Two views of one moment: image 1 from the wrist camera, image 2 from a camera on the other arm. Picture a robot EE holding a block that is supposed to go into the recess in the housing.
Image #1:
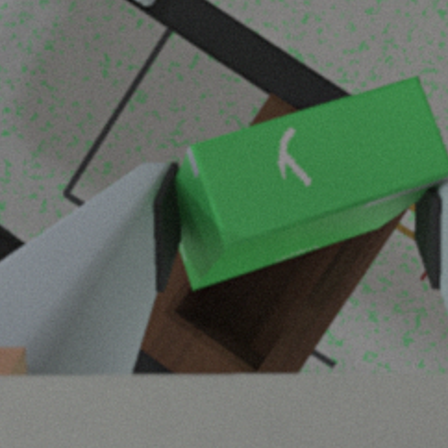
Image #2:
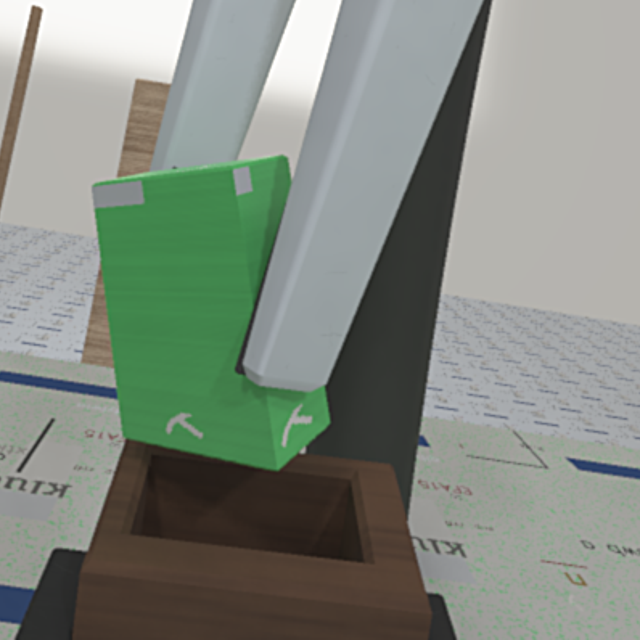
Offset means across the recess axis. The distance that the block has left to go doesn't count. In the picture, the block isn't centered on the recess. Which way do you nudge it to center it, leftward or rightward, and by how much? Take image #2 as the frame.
Rightward, 6.2 mm
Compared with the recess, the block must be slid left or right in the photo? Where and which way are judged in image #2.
Right
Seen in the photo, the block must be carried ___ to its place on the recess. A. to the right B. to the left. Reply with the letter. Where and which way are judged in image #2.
A
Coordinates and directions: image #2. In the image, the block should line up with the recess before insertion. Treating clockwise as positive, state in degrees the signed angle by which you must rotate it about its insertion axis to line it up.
-36.2°
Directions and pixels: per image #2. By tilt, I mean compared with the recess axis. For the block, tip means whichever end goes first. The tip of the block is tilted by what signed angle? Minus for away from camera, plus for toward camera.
+10.2°
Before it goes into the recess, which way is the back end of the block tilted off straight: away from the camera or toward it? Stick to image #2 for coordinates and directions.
The back end is tilted 10.2° away from the camera.
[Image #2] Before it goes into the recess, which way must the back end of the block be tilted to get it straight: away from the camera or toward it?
The back end must be tilted 10.2° toward the camera.
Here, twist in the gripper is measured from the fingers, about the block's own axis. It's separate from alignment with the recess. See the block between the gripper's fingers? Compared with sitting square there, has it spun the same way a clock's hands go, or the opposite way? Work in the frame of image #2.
It has spun the opposite way to a clock's hands, by 19.3°.
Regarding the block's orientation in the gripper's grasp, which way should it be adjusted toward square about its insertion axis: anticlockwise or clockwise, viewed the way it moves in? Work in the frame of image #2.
Clockwise
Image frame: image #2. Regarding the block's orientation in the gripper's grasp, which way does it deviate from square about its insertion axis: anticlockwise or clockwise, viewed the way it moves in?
Anticlockwise
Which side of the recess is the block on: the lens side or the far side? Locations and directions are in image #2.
the lens side
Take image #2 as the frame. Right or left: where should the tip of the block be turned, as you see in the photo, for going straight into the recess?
left
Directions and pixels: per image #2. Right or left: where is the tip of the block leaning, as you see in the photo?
right
